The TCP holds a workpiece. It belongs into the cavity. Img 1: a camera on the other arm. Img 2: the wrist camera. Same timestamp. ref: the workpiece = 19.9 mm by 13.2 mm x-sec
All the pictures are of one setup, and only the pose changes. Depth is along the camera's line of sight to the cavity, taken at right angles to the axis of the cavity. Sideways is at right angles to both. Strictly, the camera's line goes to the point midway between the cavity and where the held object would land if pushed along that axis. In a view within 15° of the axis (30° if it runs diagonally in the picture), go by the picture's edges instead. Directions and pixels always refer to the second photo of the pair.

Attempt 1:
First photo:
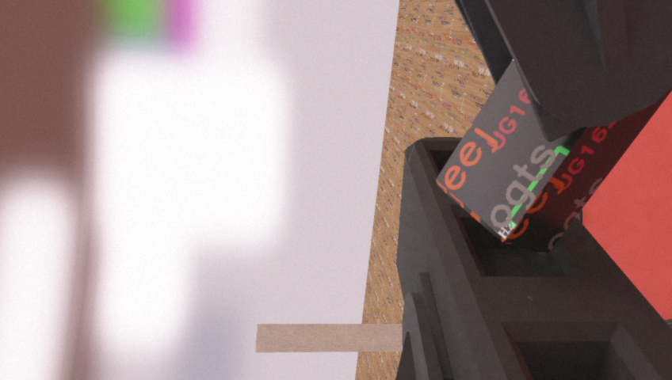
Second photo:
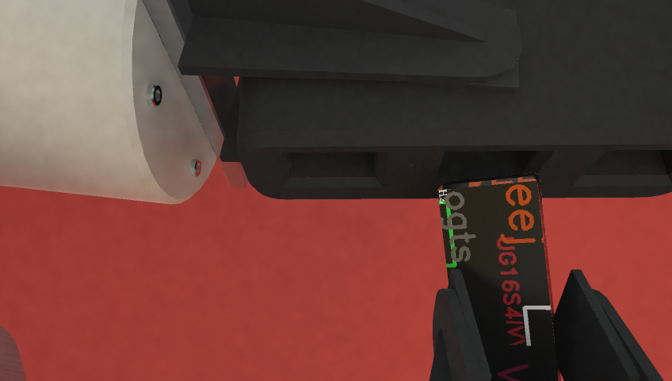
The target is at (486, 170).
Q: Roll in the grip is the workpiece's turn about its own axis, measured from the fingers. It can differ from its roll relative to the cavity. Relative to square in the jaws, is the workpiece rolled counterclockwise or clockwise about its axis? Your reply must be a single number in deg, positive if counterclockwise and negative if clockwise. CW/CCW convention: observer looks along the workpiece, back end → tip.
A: 24
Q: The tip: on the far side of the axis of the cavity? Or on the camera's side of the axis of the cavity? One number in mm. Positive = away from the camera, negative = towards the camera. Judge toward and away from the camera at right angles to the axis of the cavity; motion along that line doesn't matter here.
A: -6
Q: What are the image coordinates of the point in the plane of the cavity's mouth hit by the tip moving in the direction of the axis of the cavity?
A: (486, 158)
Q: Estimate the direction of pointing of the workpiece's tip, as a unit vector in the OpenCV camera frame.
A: [-0.13, -0.99, -0.06]

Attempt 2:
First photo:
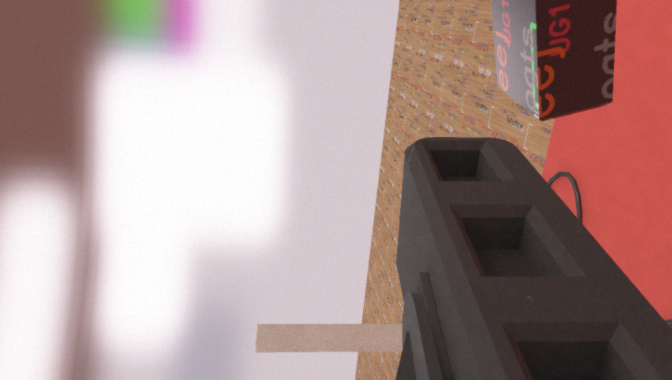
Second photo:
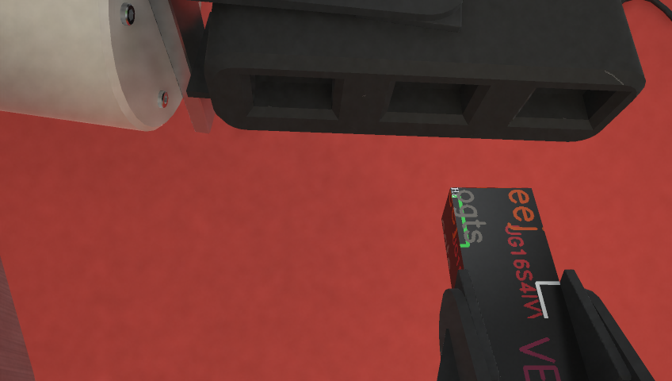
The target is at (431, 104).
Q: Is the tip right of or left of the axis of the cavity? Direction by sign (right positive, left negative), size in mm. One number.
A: 10
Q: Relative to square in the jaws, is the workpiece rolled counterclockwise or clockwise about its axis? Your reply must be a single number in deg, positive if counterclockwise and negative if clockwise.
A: 0
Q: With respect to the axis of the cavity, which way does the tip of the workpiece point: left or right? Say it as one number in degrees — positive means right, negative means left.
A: -3
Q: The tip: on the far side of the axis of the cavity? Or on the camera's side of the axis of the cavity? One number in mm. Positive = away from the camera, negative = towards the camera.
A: 12
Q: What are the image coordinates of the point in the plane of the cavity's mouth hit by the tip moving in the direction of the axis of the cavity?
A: (473, 123)
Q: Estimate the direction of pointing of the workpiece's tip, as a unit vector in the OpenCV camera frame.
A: [0.01, -0.79, 0.62]

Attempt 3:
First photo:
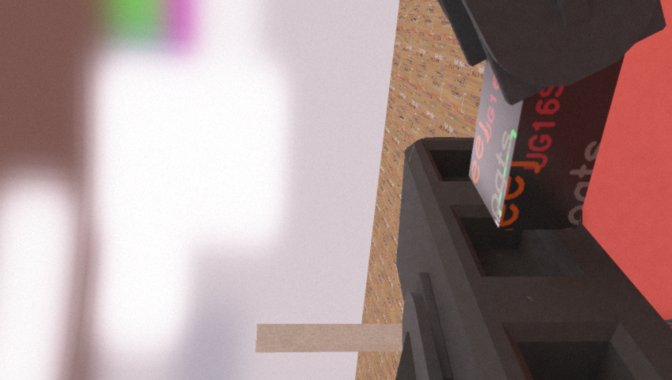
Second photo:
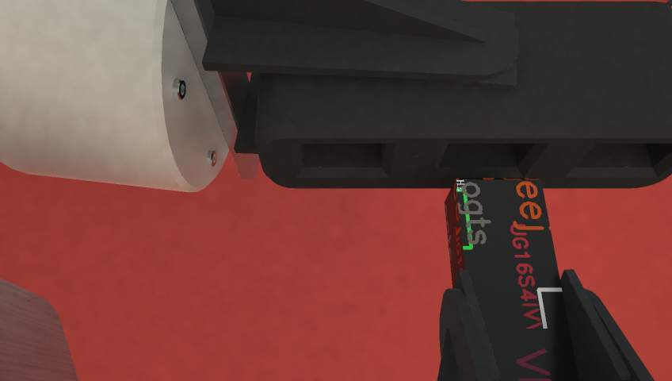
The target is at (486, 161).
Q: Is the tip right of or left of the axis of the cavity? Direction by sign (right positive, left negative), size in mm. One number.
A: 0
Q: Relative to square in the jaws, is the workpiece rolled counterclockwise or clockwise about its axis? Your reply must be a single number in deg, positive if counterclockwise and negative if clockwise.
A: 0
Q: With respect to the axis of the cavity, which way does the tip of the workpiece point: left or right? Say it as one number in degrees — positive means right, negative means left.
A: 0
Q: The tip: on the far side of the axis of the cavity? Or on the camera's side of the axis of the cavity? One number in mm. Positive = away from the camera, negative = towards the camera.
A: 0
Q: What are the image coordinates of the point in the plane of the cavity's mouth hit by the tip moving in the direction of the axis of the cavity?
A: (486, 161)
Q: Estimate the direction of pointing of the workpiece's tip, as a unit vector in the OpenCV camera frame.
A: [0.00, -0.91, 0.42]

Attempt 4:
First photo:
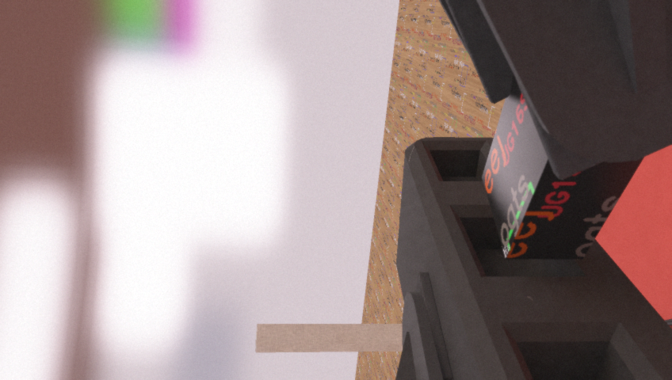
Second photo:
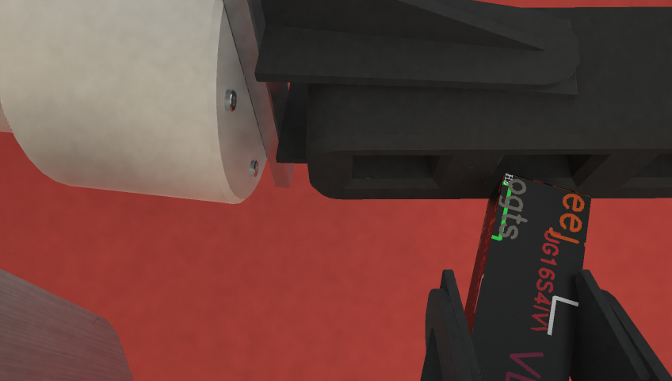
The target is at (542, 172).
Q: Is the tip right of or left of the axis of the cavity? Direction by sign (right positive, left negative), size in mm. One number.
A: -2
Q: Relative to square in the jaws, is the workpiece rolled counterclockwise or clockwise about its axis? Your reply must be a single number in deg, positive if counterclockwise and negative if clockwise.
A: 0
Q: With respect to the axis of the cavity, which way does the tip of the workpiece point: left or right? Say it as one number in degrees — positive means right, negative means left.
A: 16
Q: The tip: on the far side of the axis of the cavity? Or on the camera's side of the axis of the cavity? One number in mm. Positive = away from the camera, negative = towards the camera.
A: 1
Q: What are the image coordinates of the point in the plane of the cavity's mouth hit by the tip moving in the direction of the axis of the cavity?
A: (534, 176)
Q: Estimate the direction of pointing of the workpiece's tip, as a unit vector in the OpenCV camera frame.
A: [0.31, -0.86, 0.40]

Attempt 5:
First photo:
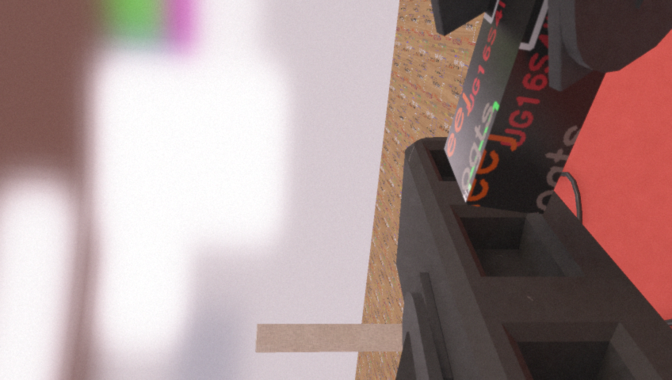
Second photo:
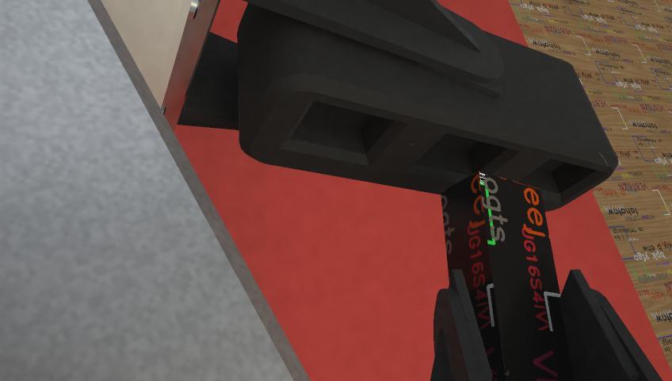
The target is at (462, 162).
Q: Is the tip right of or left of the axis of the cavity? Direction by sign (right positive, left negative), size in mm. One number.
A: 5
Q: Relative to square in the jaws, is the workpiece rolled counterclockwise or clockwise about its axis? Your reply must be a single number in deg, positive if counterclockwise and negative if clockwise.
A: -28
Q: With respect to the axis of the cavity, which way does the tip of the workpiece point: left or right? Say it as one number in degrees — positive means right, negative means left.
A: 8
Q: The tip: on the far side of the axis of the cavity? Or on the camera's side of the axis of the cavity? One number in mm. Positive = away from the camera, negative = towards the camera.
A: -4
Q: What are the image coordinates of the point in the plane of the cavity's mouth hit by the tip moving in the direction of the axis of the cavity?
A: (477, 149)
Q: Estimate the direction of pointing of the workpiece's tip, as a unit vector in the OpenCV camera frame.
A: [0.00, -0.91, 0.42]
